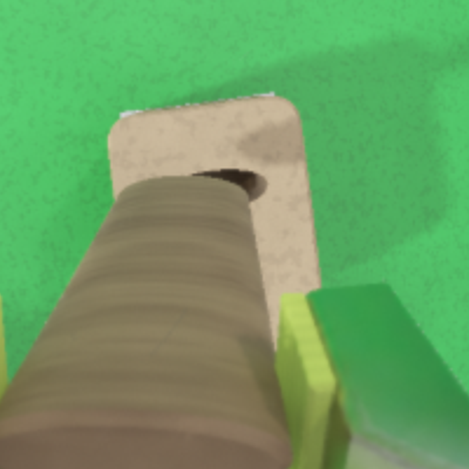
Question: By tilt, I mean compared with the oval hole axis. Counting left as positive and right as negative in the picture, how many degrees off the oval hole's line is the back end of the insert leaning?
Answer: 2°

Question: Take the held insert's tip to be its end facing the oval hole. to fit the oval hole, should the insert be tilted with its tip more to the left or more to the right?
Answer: left

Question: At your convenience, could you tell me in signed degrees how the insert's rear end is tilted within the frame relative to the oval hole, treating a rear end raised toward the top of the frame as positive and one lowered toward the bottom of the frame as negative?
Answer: -6°

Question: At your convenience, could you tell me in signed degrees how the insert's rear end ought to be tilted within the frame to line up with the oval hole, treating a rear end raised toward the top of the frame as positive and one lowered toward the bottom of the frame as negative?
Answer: +6°

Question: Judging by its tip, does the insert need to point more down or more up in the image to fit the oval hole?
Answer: down

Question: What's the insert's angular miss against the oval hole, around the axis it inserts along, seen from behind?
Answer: 7 degrees clockwise

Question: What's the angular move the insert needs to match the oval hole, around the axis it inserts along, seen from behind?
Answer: 7 degrees counterclockwise

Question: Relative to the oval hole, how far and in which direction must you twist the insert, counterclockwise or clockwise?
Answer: Twist it 7° counterclockwise.

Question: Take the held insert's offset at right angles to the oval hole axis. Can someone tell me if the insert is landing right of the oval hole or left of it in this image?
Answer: It's landing left of it.

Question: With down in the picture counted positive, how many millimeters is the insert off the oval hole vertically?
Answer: -3.3 mm
